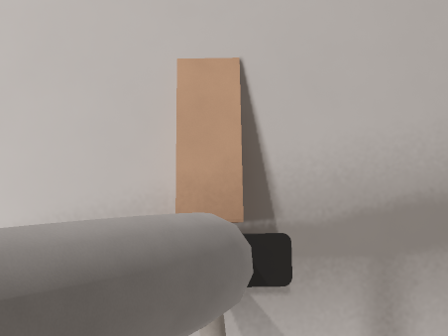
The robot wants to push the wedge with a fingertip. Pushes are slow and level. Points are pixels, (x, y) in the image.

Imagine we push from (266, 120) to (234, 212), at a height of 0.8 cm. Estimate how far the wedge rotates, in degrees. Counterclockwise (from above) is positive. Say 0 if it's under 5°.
-13
